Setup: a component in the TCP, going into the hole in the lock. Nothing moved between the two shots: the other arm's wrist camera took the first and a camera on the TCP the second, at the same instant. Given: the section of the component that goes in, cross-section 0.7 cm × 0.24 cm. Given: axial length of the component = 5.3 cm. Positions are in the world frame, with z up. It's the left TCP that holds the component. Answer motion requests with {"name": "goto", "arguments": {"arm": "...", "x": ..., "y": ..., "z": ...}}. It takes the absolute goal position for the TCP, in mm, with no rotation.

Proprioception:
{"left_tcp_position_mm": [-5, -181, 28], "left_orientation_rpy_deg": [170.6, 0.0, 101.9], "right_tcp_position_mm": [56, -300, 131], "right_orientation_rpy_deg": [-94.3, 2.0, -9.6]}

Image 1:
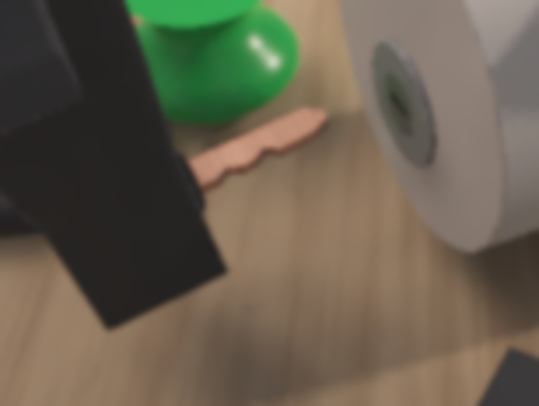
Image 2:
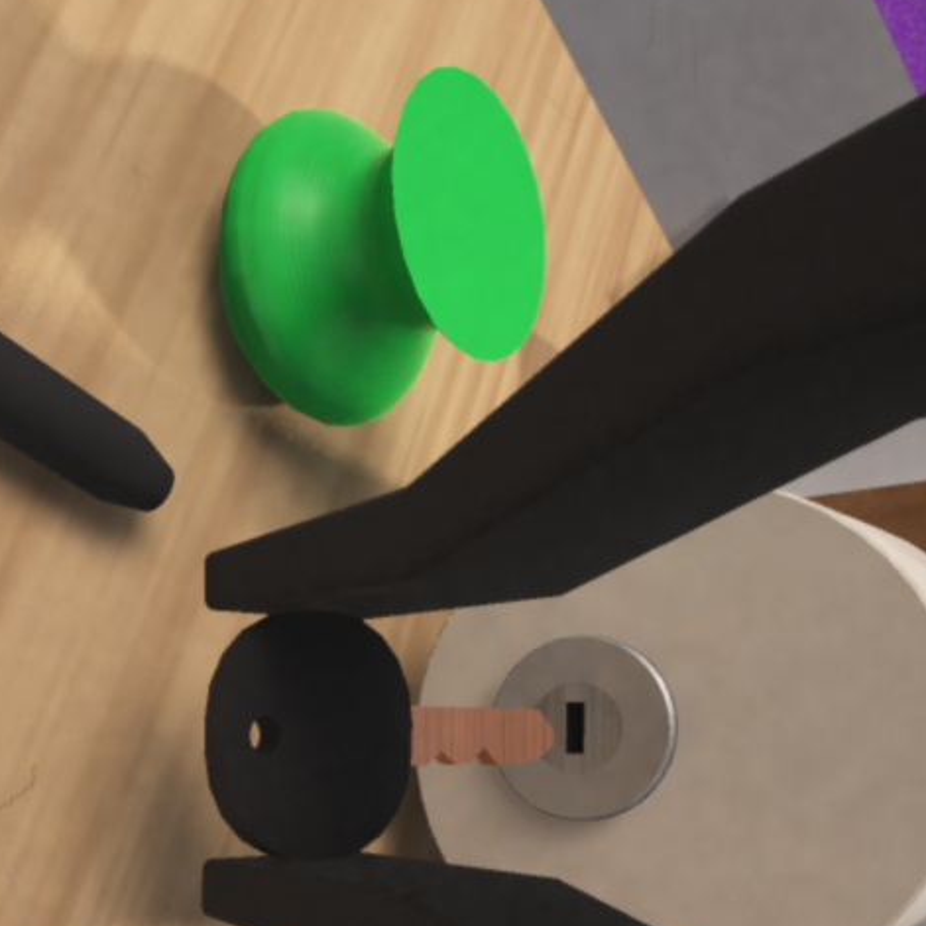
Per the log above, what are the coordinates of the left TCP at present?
[-5, -181, 28]
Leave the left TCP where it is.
{"name": "goto", "arguments": {"arm": "left", "x": -5, "y": -181, "z": 28}}
